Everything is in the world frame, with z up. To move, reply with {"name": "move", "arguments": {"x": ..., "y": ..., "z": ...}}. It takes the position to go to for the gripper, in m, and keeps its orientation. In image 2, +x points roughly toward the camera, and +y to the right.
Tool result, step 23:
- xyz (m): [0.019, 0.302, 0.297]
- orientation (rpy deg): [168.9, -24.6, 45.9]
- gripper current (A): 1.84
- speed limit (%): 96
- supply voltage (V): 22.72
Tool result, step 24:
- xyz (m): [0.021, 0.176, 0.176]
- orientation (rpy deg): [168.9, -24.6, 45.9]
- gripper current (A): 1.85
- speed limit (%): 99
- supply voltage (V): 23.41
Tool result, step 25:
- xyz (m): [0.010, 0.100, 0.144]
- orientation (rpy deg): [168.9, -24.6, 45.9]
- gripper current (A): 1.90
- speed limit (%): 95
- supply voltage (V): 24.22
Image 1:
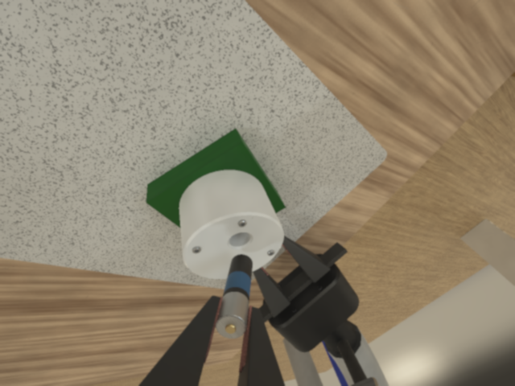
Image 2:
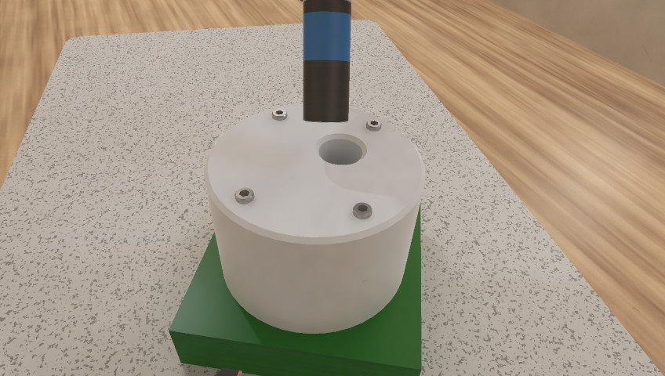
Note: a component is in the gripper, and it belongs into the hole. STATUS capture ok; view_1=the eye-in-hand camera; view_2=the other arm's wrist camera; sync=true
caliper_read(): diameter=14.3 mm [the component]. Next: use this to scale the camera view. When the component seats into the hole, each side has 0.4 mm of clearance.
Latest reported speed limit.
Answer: 95%

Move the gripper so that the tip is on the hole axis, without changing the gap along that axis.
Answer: {"name": "move", "arguments": {"x": 0.006, "y": 0.105, "z": 0.144}}

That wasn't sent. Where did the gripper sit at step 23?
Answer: [0.019, 0.302, 0.297]

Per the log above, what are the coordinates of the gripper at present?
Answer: [0.010, 0.100, 0.144]
